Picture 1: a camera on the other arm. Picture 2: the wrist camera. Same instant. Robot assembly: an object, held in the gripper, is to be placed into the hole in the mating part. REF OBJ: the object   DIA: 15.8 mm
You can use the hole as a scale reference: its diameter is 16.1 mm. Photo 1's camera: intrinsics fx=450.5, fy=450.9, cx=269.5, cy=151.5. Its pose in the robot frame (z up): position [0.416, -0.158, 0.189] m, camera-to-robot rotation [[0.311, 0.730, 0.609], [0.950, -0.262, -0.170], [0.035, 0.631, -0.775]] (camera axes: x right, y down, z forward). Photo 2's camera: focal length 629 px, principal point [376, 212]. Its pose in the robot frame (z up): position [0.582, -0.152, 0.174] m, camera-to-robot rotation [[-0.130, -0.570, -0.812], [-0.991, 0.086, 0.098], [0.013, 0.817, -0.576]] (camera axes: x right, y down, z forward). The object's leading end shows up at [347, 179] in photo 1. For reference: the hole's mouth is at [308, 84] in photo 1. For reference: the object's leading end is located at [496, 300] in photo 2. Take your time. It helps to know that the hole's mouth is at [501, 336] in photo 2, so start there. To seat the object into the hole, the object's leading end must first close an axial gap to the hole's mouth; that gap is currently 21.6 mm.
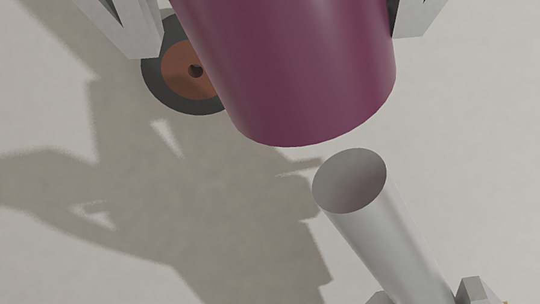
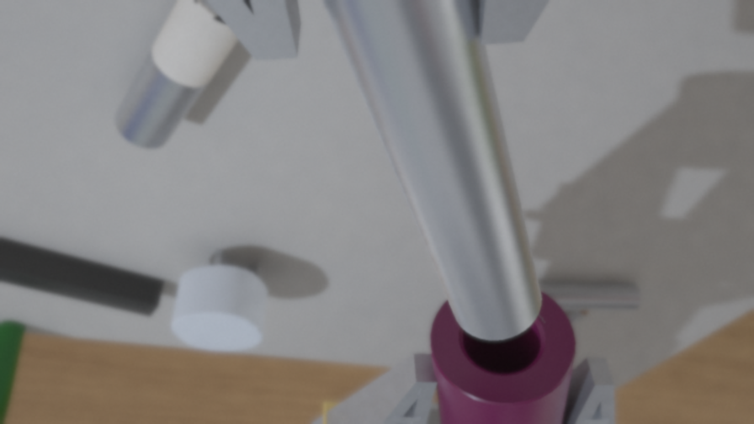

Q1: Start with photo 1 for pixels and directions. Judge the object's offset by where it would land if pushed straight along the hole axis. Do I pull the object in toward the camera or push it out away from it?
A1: Push it out away from the camera, 5.4 mm.
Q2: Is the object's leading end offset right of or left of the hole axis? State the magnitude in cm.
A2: 0.17 cm right
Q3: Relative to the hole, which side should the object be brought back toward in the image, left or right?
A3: Left
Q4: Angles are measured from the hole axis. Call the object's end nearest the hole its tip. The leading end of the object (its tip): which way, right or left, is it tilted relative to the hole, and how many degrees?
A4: Left, 10°
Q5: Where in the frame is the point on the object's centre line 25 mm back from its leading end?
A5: [385, 237]
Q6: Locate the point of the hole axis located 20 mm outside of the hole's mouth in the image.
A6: [332, 157]
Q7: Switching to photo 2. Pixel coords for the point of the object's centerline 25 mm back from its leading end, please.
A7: [467, 210]
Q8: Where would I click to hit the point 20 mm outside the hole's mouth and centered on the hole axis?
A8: [503, 280]
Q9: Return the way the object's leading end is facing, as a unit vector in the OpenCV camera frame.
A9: [0.31, 0.64, 0.71]
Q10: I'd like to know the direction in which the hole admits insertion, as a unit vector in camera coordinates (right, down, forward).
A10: [0.13, 0.66, 0.74]
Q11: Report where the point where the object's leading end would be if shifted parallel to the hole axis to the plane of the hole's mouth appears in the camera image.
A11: [495, 360]
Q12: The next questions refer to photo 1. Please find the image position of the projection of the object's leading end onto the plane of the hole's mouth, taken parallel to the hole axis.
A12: [324, 100]
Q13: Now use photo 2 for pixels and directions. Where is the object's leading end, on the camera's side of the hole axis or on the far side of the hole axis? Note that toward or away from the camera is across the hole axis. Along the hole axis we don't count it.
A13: camera's side
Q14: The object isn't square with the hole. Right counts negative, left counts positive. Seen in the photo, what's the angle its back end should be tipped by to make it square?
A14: -10°
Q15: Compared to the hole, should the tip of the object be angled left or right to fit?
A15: Left.
